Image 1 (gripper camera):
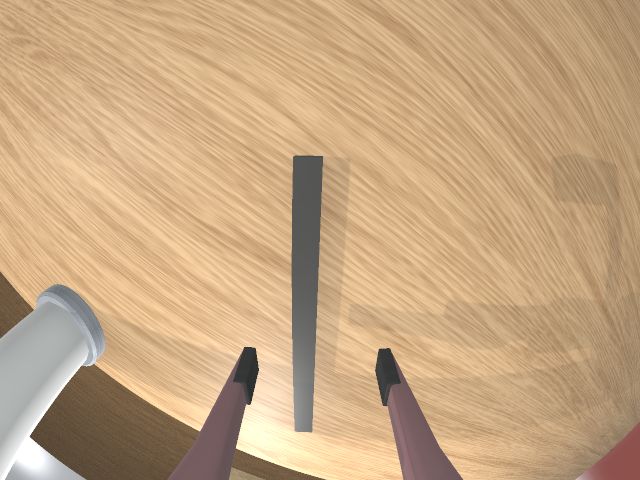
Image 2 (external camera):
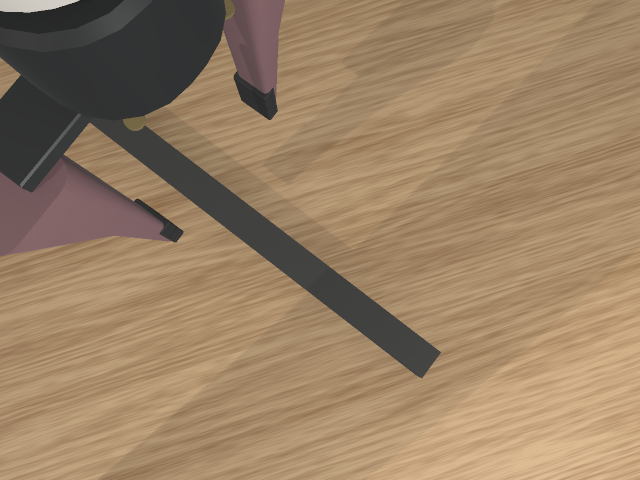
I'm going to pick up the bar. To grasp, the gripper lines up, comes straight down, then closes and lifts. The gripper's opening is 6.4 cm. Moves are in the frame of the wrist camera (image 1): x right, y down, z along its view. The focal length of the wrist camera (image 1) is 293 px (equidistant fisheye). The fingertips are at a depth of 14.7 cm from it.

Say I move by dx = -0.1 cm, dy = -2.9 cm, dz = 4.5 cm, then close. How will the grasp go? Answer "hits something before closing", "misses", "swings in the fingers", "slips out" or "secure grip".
secure grip
